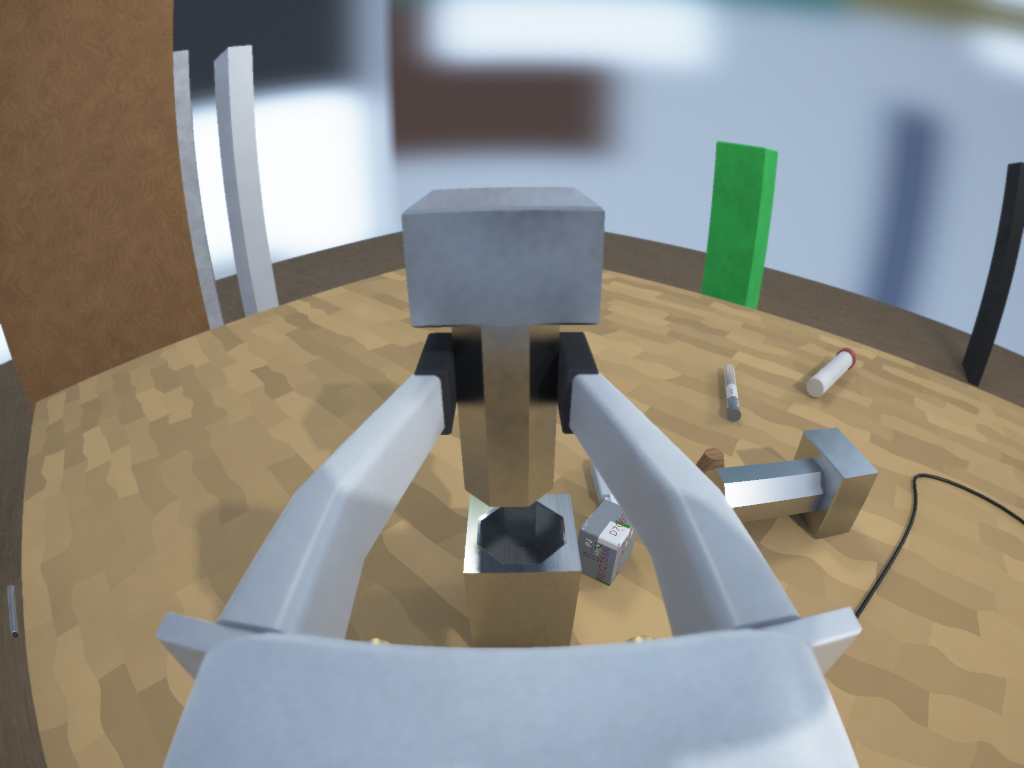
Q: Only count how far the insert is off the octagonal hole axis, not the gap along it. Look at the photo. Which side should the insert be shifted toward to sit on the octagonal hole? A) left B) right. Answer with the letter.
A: B
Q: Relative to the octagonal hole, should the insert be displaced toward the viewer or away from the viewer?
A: Toward the viewer
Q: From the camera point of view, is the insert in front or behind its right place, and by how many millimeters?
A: Behind, 3.8 mm
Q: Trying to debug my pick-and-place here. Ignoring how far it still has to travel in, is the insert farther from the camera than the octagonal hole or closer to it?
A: Farther
